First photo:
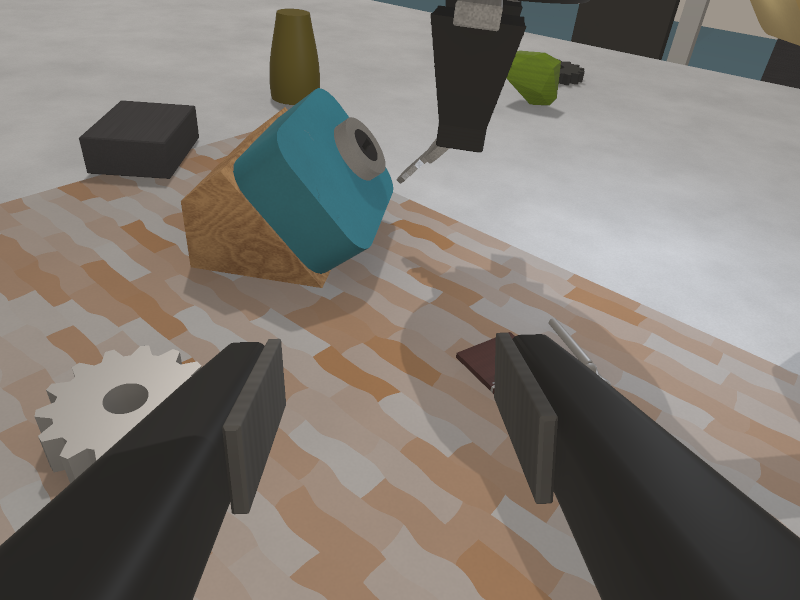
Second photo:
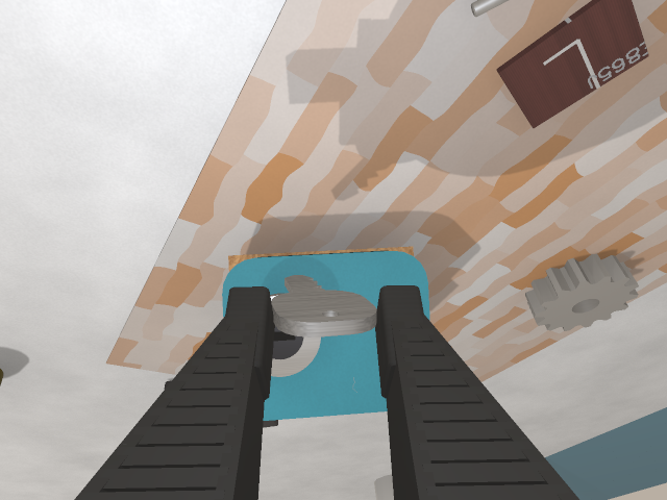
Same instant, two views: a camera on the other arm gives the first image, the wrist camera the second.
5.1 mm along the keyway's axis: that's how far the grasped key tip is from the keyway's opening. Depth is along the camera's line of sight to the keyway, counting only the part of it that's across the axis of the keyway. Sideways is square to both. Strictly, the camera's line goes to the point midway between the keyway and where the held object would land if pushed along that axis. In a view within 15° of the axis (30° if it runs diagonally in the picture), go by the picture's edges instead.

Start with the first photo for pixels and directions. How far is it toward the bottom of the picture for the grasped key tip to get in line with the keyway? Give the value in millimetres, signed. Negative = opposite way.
-19
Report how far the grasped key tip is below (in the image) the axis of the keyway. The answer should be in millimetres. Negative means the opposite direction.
19
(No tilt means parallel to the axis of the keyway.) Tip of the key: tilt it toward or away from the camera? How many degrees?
Toward, 14°
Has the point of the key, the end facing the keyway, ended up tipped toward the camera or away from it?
Away from it
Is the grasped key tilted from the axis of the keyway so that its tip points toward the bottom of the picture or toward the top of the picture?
down
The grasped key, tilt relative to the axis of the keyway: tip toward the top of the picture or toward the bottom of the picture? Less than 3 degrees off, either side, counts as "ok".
down
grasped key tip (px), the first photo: (399,180)
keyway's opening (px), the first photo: (366,145)
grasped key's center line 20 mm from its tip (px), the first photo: (431,152)
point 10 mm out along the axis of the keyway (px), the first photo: (385,132)
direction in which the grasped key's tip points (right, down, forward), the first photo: [-0.63, 0.42, 0.66]
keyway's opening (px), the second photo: (280,336)
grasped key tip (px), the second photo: (297,278)
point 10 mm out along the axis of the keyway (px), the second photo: (278,342)
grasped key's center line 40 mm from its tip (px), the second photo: (332,323)
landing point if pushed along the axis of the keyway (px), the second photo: (297,277)
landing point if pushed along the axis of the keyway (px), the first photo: (389,186)
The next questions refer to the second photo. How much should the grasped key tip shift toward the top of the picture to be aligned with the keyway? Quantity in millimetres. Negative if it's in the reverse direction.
-19
